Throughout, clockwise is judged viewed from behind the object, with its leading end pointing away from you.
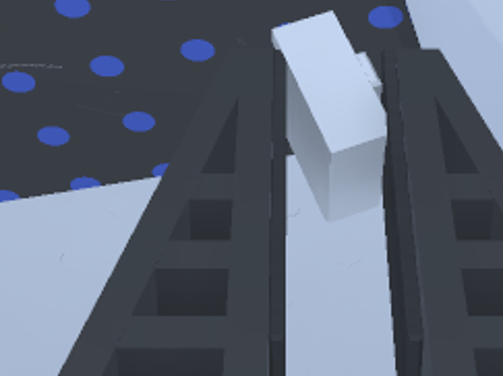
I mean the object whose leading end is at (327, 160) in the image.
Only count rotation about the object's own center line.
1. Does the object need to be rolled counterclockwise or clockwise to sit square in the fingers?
clockwise
